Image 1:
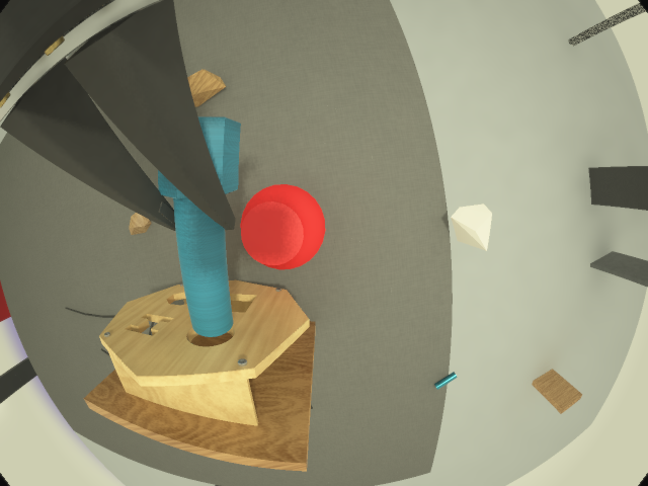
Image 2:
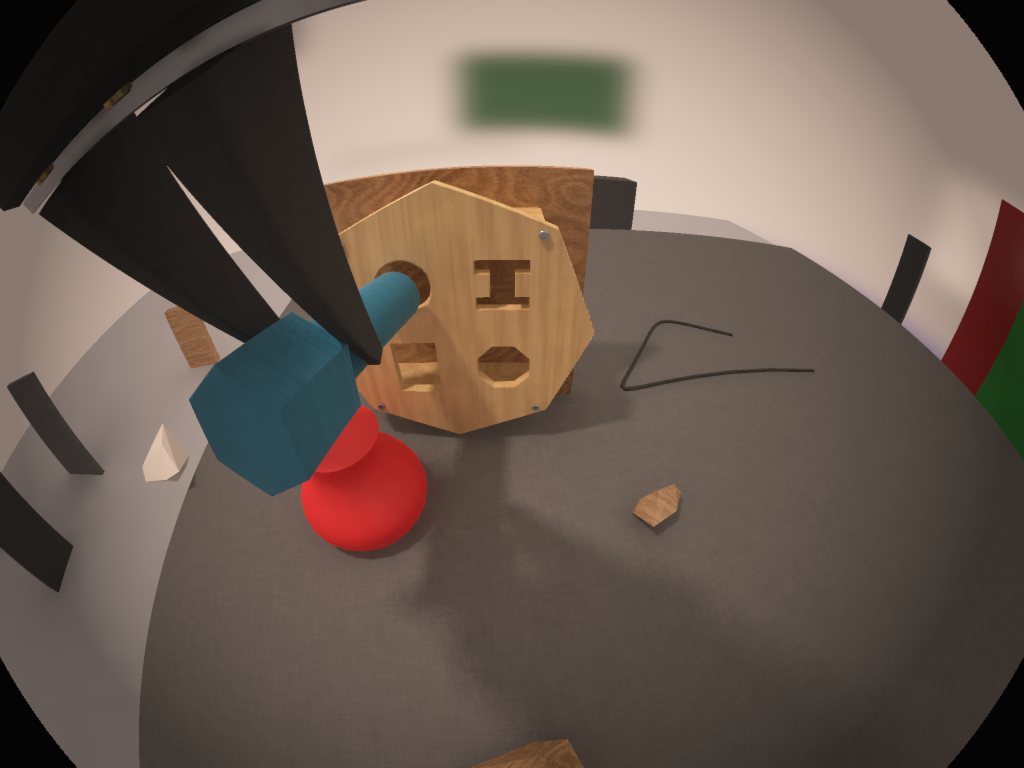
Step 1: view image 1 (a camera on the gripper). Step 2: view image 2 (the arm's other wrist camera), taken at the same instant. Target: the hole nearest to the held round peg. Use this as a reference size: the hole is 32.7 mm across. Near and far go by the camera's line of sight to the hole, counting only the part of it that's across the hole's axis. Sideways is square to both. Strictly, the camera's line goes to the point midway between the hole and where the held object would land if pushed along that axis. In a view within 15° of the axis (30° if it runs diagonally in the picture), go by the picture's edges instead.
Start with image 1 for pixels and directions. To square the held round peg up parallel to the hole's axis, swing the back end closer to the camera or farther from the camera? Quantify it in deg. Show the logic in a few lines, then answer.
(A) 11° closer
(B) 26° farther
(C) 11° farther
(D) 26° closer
If it were straight, the held round peg would be seen about 63° from end-on
It's seen about 52° from end-on
Its back end leans 63 - 52 = 11° closer to the camera, so its tip points farther from the camera
Answer: C
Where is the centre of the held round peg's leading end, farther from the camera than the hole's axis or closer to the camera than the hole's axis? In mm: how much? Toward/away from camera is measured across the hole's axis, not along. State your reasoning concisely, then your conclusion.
Image 1: tip at (213, 325), hole at (210, 333)
Image 2: tip at (396, 296), hole at (402, 288)
Let g be the gap along the axis, d the offset away from image 1's camera, and s the offset to the right in image 1
s ≈ 2.9 mm
In image 1 it looks 5.2 mm out along the axis: 0.88 g + 0.48 d = 5.2
In image 2 it looks -0.8 mm across the axis (right is positive): 0.91 d - 0.41 s = -0.8
Solving: g = 5.7 mm, d = 0.4 mm
Answer: 0.4 mm farther
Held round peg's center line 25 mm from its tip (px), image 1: (207, 294)
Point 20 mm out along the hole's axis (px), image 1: (205, 307)
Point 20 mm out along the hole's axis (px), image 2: (392, 305)
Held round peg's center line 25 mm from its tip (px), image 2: (378, 310)
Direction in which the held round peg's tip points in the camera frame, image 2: [0.08, -0.50, 0.86]
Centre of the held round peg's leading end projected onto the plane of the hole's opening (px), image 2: (398, 291)
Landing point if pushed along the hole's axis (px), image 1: (214, 332)
